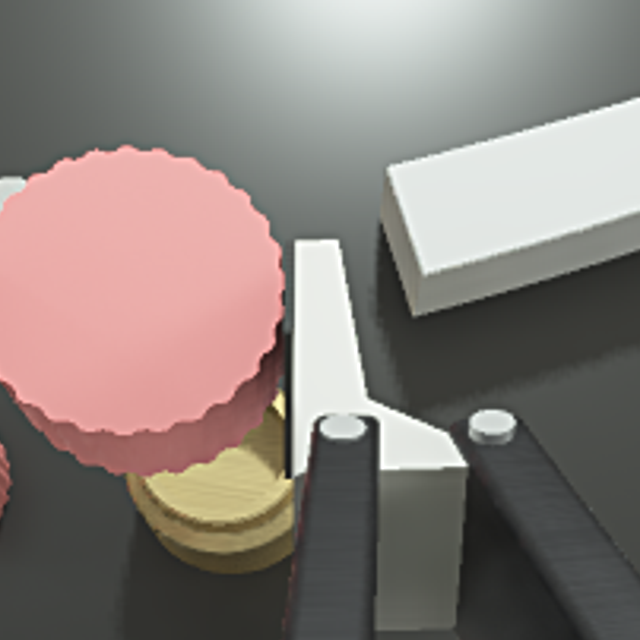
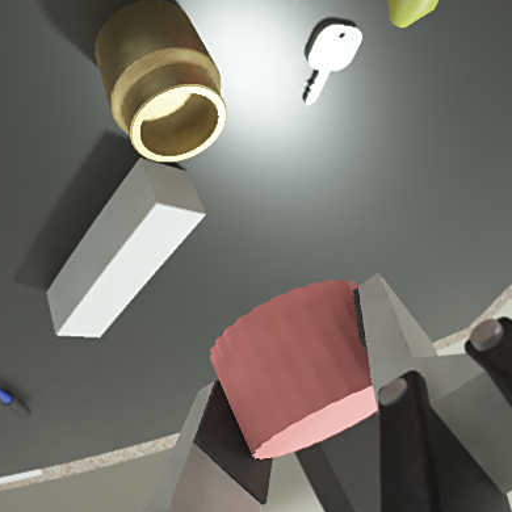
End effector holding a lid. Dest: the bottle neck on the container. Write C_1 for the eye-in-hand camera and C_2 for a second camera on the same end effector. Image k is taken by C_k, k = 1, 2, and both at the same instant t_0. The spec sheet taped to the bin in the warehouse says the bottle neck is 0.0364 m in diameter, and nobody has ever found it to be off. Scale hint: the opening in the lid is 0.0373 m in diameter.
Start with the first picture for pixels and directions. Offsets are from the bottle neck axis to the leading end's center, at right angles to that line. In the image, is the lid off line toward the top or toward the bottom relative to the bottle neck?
Toward the bottom
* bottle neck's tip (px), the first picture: (218, 444)
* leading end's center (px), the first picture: (145, 345)
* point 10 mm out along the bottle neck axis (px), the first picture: (215, 433)
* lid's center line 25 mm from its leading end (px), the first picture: (126, 289)
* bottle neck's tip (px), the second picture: (179, 126)
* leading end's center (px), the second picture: (287, 328)
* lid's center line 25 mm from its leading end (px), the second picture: (331, 414)
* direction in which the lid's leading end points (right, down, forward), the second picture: [-0.43, -0.74, 0.52]
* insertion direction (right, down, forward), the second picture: [-0.43, -0.74, 0.52]
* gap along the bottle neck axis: 87.9 mm
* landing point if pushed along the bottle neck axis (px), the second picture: (183, 109)
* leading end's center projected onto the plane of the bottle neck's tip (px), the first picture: (190, 465)
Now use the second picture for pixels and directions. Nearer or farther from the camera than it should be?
nearer
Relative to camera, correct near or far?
Far
